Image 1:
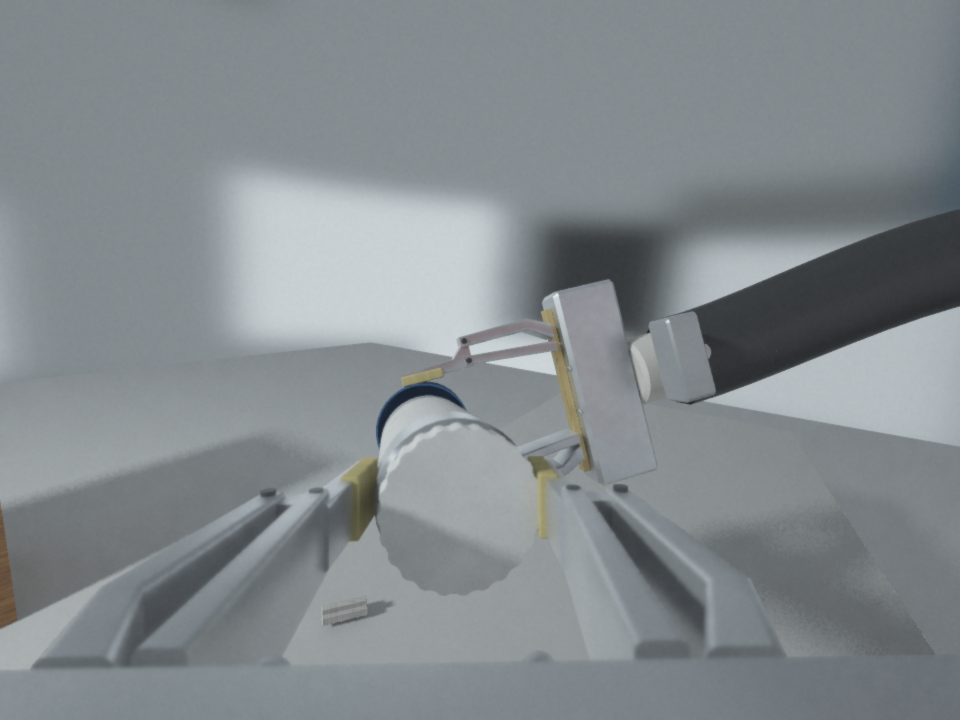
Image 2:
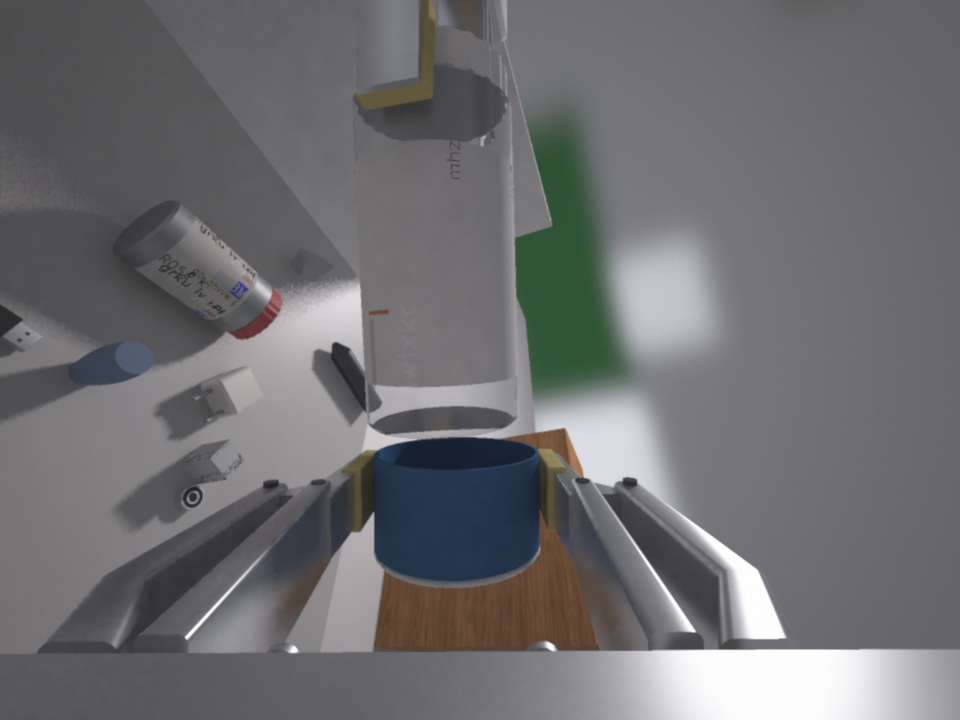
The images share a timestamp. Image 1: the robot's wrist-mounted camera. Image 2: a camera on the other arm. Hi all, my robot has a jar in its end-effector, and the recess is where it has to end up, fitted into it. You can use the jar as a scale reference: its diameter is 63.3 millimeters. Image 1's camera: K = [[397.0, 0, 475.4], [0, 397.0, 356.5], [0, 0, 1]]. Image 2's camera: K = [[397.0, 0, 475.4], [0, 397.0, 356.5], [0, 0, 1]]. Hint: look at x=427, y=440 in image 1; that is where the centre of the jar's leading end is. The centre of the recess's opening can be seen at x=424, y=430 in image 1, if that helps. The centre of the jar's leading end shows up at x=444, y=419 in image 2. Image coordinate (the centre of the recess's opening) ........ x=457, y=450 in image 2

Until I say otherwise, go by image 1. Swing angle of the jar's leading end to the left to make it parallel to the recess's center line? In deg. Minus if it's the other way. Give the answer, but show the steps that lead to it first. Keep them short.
Leading end at x=427, y=440
50 mm back along its center line: x=435, y=456
If it were straight, that would be at x=426, y=457
The difference has a component of 9.7 px to the right
At about 1.75 px/mm, that's 9.7 / 1.75 = 5.5 mm
Its tail end leans asin(5.5 / 50) = 6° that way, so its leading end points to the left
Answer: -6
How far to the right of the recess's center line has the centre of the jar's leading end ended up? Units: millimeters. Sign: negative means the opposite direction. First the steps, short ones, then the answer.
Leading end at x=427, y=440, recess at x=424, y=430
Gap along the axis ≈ 13.2 mm
Pushed straight in, it lands at x=428, y=437
Its miss has a component of 4.0 px to the right
Scale that way ≈ 1.38 px/mm
Offset = 4.0 / 1.38 = 2.9 mm
Answer: 2.9
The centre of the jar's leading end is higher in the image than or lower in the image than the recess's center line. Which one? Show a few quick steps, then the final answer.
Leading end at x=427, y=440, recess at x=424, y=430
Gap along the axis ≈ 13.2 mm
Pushed straight in, it lands at x=428, y=437
Its miss has a component of 6.6 px toward the bottom of the picture
Scale that way ≈ 1.37 px/mm
Offset = 6.6 / 1.37 = 4.8 mm
Answer: lower
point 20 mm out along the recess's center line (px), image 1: x=423, y=435
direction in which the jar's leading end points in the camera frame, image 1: [-0.21, 0.02, 0.98]
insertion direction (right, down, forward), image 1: [-0.10, 0.02, 0.99]
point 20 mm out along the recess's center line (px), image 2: x=457, y=403
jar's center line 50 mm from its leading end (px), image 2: x=439, y=301
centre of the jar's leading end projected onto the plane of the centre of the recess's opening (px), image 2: x=444, y=451
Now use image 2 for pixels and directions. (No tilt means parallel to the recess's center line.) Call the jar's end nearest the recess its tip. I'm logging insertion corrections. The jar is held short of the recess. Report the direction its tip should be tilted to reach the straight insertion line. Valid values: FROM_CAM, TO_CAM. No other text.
TO_CAM
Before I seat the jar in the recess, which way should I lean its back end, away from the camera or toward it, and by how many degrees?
Away from the camera, by 6 degrees.
